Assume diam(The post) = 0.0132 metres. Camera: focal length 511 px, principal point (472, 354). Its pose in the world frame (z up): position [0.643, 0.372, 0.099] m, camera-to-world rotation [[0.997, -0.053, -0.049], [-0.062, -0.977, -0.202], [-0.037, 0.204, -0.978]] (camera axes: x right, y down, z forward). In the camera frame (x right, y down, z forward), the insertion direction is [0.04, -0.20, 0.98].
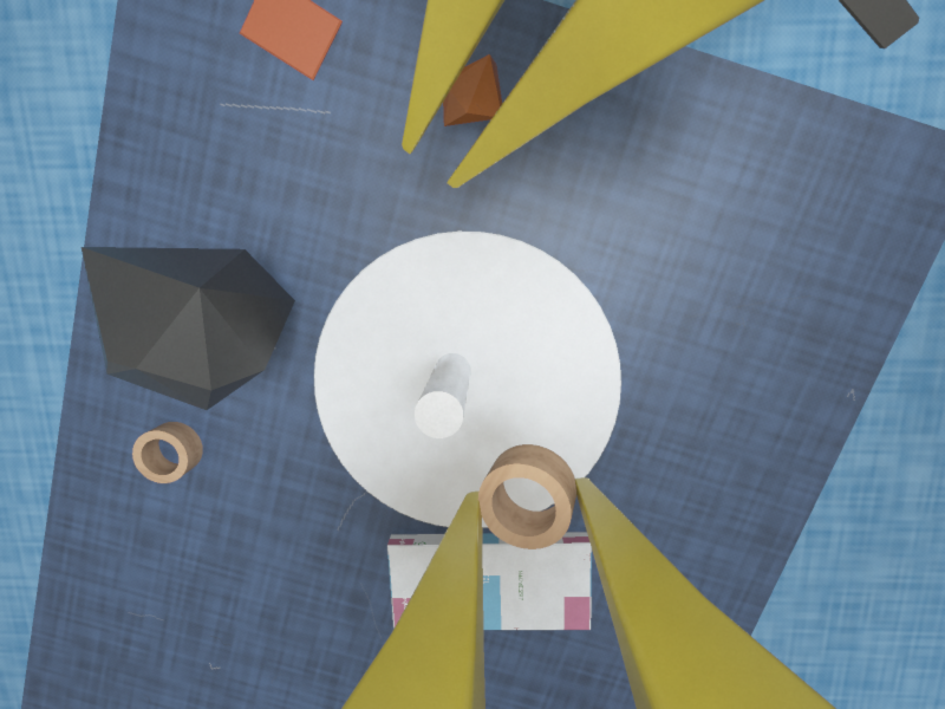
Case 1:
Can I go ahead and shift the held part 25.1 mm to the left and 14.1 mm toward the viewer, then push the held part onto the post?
No. Tilt the held part's back end 16° to the right and 4° toward the viewer, pivoting on its leading end. Then make that move, and push it straight on.
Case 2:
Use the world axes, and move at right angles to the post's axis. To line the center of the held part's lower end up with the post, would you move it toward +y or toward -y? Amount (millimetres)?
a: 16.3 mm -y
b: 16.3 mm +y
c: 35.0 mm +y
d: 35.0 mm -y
b
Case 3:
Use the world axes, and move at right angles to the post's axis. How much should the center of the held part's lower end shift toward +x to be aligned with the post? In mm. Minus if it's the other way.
-23.7
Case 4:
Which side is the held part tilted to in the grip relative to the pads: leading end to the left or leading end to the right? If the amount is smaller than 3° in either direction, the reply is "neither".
Right
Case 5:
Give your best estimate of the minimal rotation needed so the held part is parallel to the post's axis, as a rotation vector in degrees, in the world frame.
[-3, 16, 0]
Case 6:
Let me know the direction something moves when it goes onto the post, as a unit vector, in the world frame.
[0.00, 0.00, -1.00]
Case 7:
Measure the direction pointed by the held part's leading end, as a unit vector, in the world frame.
[0.27, 0.05, -0.96]
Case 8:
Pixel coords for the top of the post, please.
(438, 415)
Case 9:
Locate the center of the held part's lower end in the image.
(532, 484)
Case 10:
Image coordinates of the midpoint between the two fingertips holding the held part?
(527, 491)
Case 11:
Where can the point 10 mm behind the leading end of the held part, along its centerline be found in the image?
(524, 504)
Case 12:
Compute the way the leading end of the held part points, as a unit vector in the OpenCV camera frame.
[0.31, -0.26, 0.92]
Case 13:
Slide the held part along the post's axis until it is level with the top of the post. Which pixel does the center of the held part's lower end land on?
(530, 468)
